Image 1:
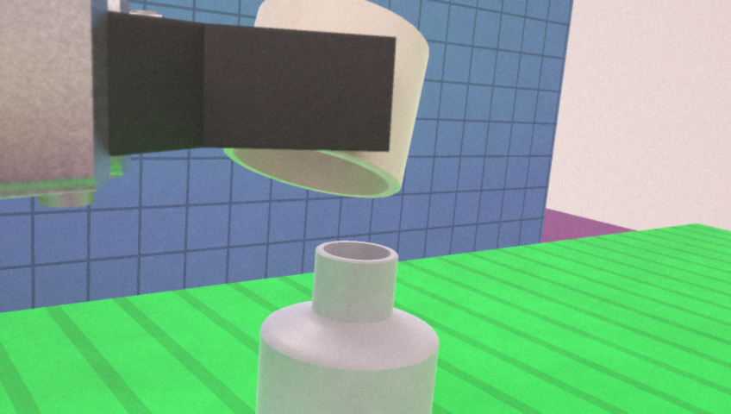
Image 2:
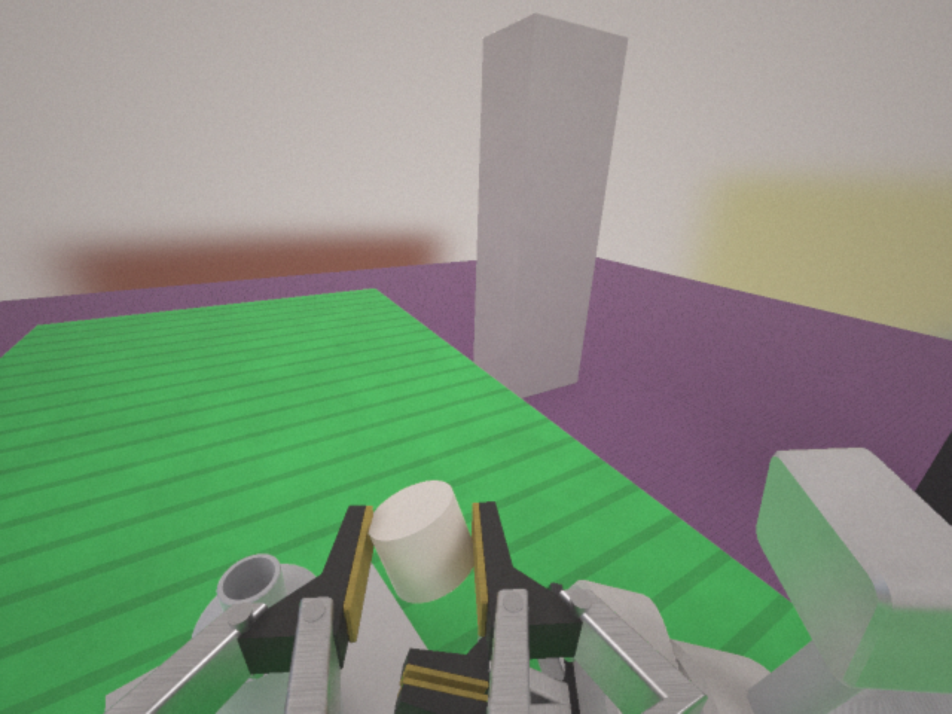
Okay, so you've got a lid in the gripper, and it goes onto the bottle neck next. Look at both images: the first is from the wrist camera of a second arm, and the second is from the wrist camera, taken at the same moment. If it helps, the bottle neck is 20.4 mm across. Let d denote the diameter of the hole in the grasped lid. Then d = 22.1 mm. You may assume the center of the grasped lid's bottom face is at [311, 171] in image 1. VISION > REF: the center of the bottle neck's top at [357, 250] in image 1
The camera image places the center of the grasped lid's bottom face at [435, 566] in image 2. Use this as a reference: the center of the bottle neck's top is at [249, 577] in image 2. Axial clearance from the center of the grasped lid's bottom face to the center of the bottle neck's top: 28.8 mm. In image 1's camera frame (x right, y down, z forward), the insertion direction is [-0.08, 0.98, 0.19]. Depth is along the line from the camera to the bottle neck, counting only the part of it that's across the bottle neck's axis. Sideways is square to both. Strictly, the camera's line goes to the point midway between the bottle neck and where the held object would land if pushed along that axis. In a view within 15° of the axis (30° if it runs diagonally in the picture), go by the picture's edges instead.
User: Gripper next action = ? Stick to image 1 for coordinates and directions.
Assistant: Tilt the lid's back end 8.2 deg to the left and 22.1 deg toward the viewer, pivoting on its bottom. Shift the lid 9.2 mm to the right and 69.8 mm away from the viewer. Then push it straight on.
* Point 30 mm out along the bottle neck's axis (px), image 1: [367, 128]
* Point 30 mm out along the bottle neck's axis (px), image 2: [231, 514]
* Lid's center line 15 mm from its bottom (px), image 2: [417, 523]
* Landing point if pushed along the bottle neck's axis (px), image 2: [436, 629]
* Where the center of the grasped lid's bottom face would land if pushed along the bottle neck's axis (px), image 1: [297, 365]
